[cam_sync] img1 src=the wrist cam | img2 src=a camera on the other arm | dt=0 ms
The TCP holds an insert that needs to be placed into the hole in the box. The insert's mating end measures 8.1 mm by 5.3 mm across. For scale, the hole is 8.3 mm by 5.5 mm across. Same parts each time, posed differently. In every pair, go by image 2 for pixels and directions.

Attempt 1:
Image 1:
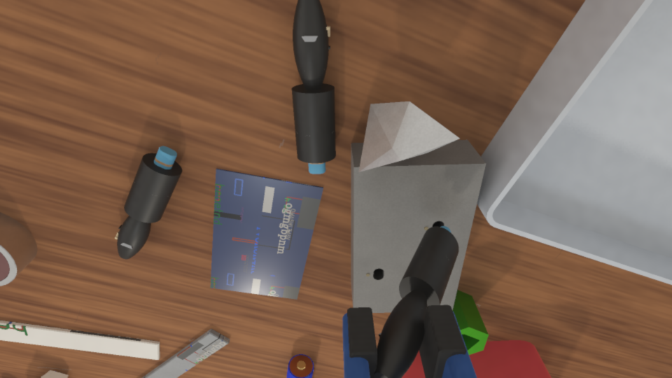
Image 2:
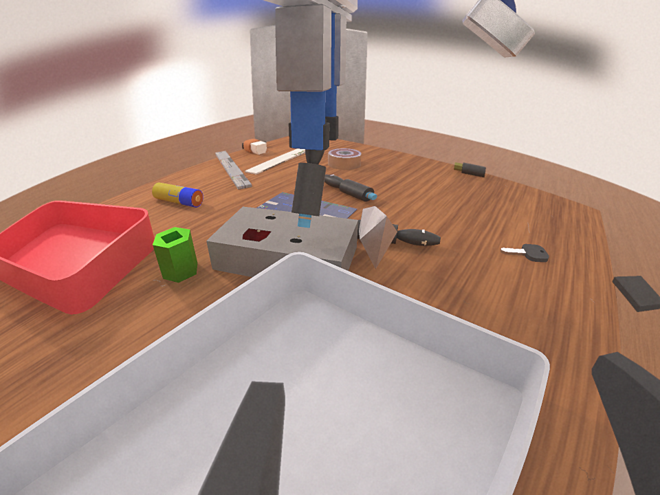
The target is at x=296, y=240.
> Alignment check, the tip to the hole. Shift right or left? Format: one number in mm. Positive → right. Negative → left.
-5.3
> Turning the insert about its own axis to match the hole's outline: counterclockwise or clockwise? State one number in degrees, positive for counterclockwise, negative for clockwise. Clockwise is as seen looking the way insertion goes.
-23
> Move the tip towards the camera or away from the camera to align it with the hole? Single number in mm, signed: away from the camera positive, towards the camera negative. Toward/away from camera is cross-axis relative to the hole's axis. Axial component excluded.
1.9
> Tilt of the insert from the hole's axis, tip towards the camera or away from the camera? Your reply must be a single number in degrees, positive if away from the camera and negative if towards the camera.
-27

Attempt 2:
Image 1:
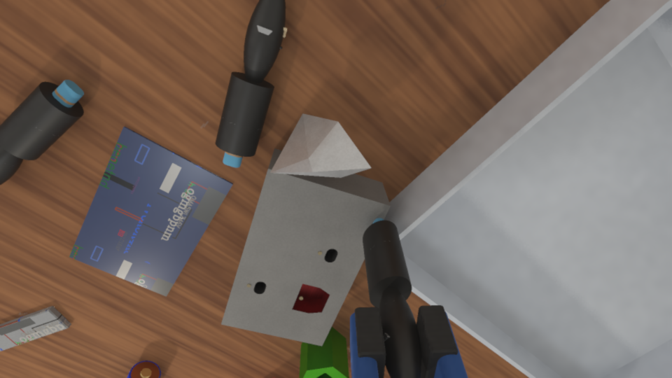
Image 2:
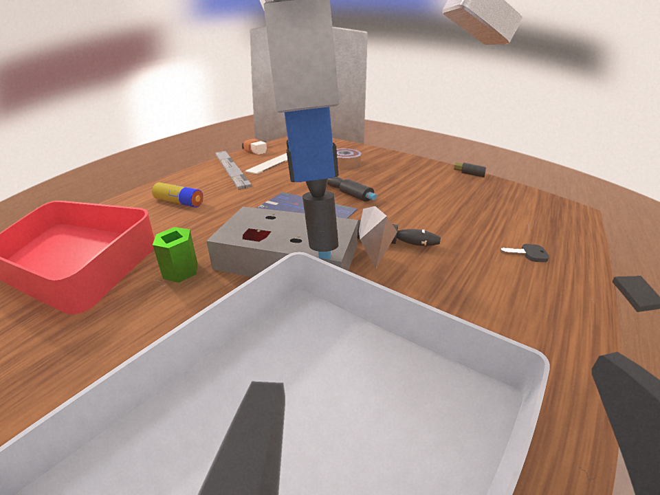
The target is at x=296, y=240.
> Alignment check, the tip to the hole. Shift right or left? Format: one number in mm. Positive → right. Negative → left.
-18.0
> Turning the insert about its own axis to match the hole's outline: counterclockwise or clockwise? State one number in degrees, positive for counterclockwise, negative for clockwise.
4
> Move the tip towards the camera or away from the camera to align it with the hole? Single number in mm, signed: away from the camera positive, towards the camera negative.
20.7
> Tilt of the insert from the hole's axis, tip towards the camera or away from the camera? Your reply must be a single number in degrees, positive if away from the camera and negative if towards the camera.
-1

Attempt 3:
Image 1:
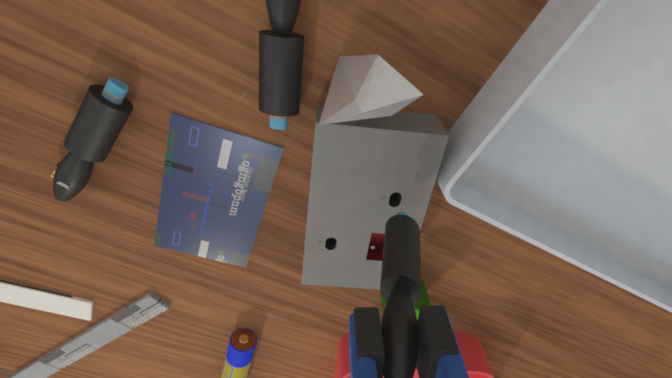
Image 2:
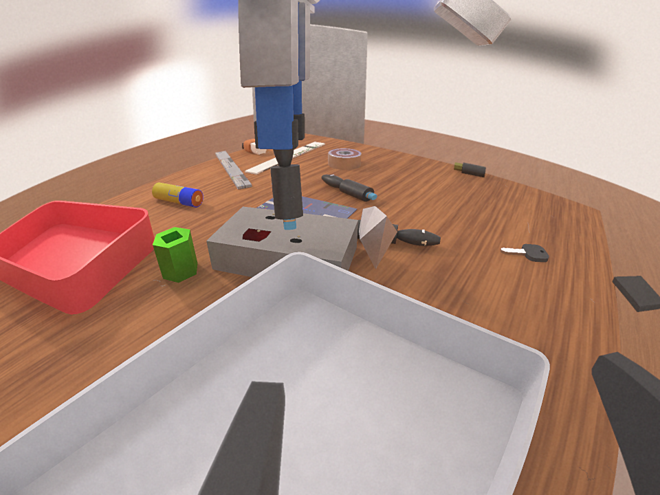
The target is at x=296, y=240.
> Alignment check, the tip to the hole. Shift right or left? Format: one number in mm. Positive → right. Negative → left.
3.3
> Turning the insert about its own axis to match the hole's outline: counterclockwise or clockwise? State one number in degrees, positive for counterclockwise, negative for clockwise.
-24
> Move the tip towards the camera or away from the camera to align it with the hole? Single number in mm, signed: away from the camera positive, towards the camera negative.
1.3
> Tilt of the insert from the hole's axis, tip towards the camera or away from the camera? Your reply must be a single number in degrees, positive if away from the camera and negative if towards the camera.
-11
